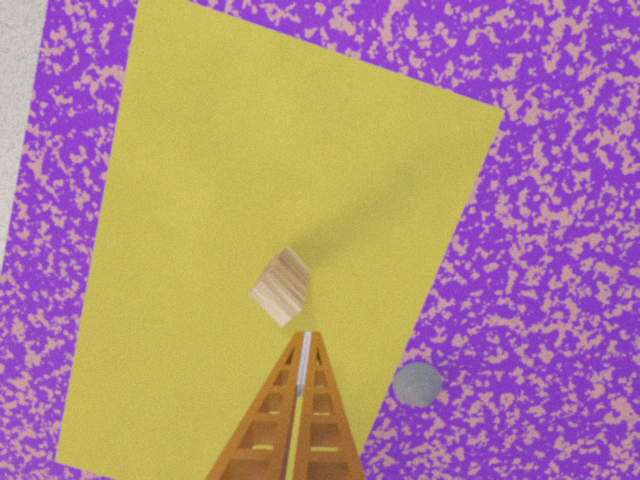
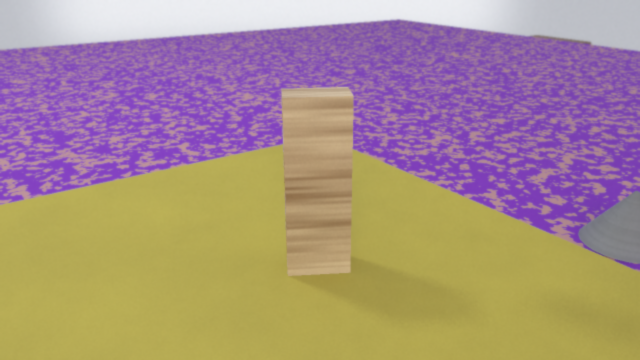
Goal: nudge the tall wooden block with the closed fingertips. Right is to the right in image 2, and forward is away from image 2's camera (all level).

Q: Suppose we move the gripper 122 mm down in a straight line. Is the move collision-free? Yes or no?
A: No
